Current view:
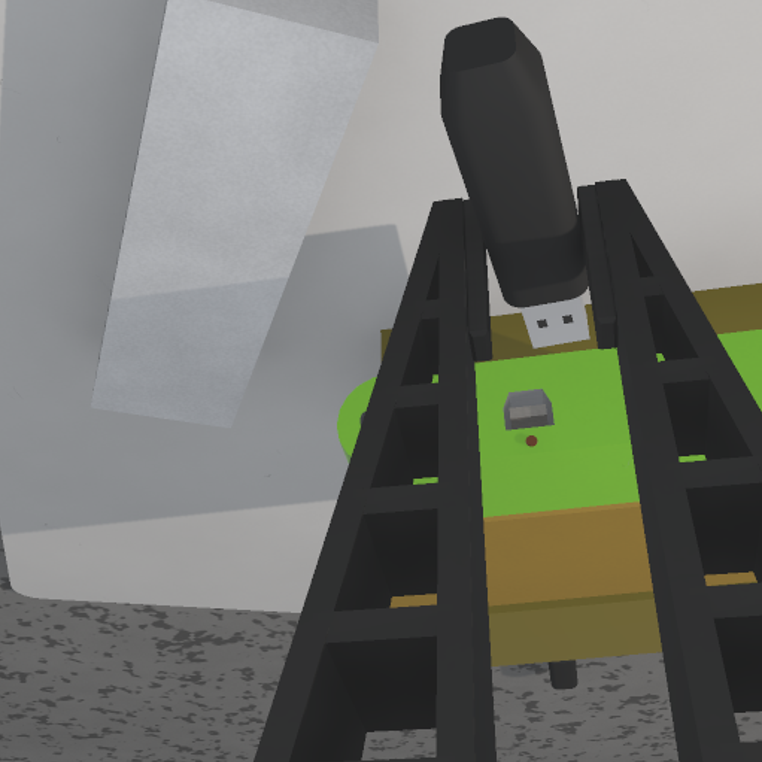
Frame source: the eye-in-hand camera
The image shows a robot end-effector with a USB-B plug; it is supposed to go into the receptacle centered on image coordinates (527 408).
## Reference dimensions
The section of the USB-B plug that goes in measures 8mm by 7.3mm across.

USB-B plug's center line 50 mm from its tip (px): (483, 57)
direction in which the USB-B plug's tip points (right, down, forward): [0.28, 0.57, 0.77]
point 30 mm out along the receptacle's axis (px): (514, 304)
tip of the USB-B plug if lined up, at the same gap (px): (511, 281)
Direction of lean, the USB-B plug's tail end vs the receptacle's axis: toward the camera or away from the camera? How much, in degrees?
0°
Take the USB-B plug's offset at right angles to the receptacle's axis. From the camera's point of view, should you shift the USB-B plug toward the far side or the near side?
The far side
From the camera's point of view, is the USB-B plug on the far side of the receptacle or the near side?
The near side
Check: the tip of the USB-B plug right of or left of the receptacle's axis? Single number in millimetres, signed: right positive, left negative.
+6.3
